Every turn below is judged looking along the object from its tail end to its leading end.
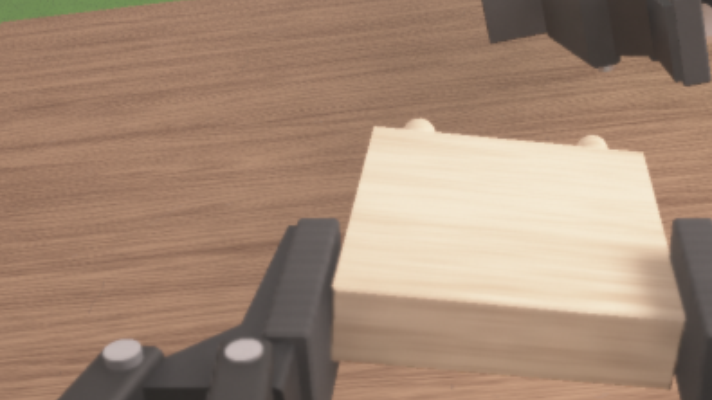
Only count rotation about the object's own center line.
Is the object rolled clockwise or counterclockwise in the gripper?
clockwise
